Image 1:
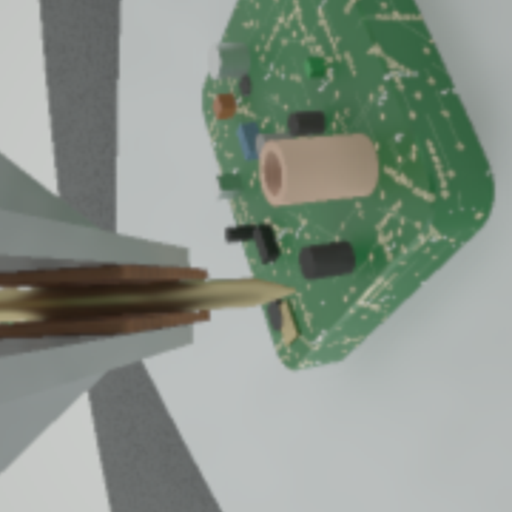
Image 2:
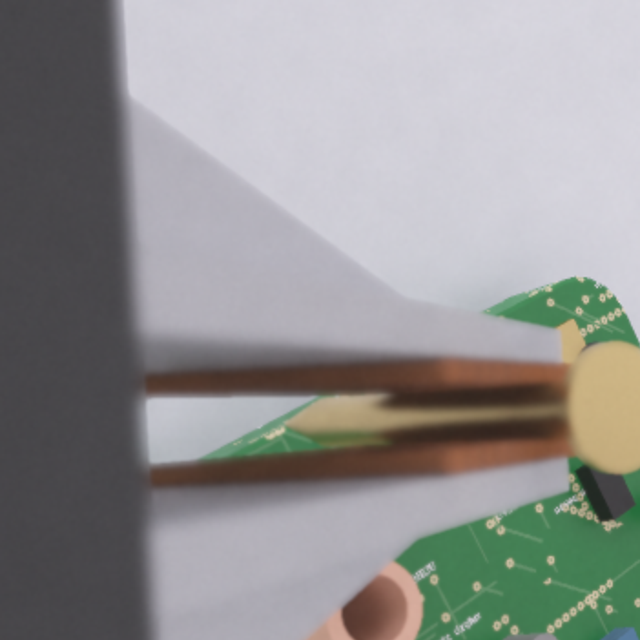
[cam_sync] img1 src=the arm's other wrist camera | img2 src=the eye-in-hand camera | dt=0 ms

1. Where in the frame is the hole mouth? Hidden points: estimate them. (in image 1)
(272, 173)

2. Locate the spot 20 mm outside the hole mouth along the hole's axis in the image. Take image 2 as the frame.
(489, 601)

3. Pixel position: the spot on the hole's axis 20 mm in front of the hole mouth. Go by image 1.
(155, 186)

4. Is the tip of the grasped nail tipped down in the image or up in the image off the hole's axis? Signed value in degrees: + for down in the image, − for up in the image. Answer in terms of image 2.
-6

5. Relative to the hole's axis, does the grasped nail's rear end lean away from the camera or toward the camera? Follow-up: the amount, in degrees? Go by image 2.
Away, 3°

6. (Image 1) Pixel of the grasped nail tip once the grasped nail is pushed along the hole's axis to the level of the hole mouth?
(311, 287)

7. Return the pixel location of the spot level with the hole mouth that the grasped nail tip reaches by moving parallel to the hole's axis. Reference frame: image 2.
(274, 428)

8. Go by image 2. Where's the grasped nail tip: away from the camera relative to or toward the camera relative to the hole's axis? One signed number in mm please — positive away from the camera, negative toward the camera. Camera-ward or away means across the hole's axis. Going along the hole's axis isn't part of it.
-7.4

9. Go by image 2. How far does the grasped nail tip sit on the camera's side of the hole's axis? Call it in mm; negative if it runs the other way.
7.4

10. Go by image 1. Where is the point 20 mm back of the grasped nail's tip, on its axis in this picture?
(166, 296)

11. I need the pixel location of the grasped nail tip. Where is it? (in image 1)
(294, 290)

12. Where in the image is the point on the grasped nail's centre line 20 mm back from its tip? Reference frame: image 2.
(412, 417)

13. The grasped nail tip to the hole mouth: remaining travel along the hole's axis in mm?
2.9 mm

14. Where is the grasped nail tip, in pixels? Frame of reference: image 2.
(288, 424)

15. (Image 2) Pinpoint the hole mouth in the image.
(375, 610)

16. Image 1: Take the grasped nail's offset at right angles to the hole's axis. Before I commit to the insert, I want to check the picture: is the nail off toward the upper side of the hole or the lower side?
It's off toward the lower side in the picture.
